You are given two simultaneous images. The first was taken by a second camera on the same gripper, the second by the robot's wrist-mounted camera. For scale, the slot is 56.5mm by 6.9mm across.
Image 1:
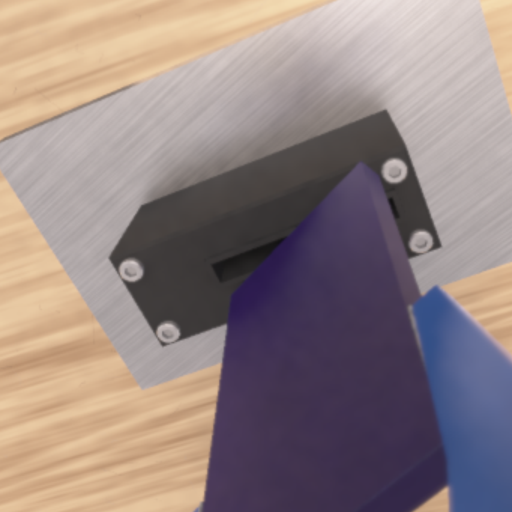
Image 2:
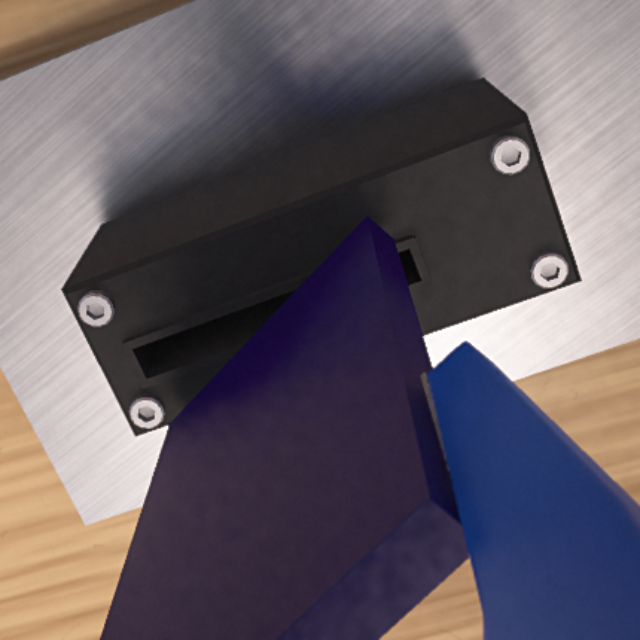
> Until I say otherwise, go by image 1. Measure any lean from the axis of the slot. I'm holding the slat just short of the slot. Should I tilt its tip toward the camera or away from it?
Away from the camera.

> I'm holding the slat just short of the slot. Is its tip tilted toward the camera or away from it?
Toward the camera.

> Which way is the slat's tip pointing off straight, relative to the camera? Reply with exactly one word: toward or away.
toward

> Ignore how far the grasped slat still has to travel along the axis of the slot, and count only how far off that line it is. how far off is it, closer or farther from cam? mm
closer, 3 mm

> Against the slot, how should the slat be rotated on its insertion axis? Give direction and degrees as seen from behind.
Clockwise 26.8°

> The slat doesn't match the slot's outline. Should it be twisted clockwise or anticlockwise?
clockwise

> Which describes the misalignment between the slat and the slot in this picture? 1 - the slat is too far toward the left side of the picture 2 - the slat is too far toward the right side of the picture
1

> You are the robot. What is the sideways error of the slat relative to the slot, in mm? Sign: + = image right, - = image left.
-1 mm
